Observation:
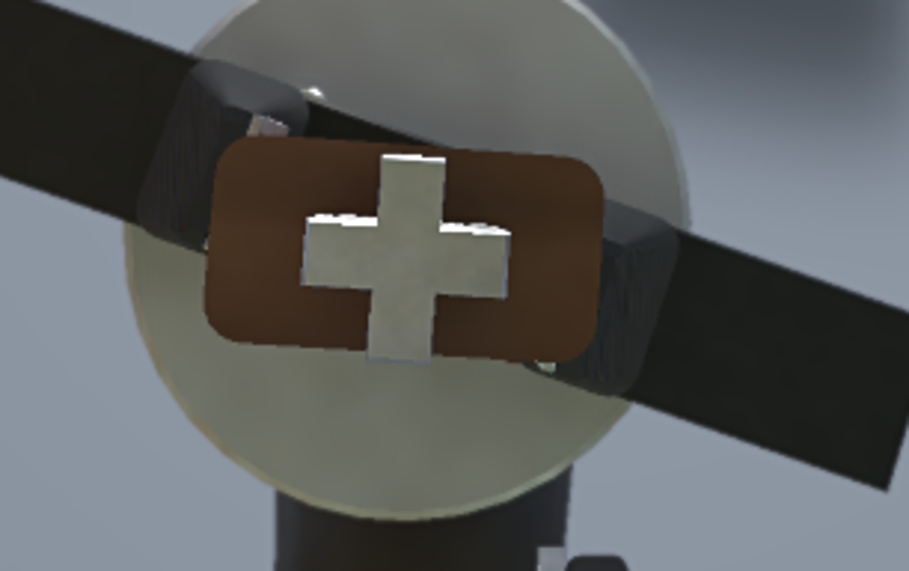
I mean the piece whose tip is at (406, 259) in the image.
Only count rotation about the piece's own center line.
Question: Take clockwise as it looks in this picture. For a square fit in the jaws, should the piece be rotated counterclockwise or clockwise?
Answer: Clockwise

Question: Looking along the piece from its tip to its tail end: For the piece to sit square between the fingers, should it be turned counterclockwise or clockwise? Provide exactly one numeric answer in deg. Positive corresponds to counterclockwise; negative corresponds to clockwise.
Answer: -15

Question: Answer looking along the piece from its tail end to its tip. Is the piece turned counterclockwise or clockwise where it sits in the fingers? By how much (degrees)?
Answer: Clockwise, 15°

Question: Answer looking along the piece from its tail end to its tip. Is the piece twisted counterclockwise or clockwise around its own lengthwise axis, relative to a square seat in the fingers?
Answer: Clockwise
